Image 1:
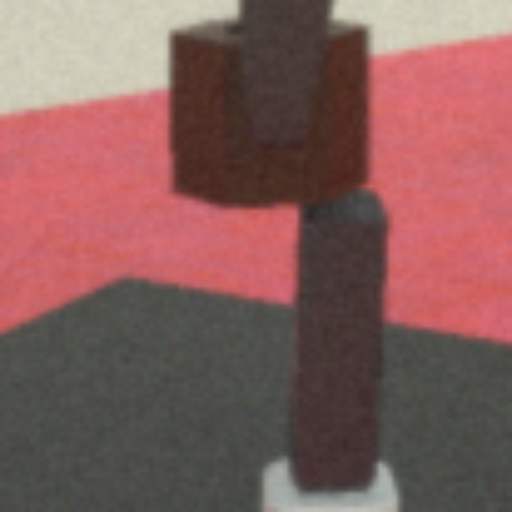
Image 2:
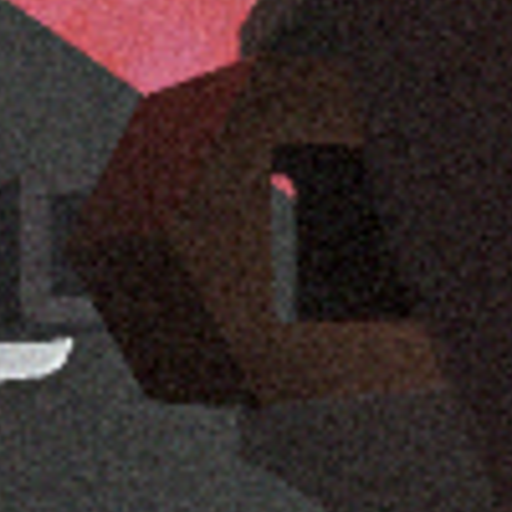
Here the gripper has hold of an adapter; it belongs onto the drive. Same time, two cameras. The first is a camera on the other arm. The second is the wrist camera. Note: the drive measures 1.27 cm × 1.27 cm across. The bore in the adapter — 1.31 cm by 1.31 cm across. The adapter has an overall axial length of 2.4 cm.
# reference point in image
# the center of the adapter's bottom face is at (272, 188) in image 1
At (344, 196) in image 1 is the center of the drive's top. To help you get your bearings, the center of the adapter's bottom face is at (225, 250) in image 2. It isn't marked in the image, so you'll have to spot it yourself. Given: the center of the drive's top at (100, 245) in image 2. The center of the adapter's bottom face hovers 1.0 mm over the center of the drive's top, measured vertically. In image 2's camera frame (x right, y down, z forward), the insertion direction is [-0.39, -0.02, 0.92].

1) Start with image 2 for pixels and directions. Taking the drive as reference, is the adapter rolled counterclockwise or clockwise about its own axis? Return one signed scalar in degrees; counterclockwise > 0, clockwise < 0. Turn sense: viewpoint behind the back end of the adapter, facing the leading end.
1

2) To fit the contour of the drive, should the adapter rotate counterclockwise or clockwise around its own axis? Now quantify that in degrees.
clockwise, 1°

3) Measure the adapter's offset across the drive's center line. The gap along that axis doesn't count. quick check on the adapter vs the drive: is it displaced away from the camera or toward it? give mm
away from the camera, 10 mm
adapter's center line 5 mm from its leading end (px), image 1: (271, 155)
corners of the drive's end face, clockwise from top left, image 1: (306, 187), (375, 187), (382, 205), (311, 205)
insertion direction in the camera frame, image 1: [-0.06, 0.99, 0.08]
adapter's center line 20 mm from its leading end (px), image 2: (328, 237)
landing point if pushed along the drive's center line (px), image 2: (221, 251)
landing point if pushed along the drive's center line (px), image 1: (271, 195)

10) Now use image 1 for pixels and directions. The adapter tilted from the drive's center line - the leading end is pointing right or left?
right
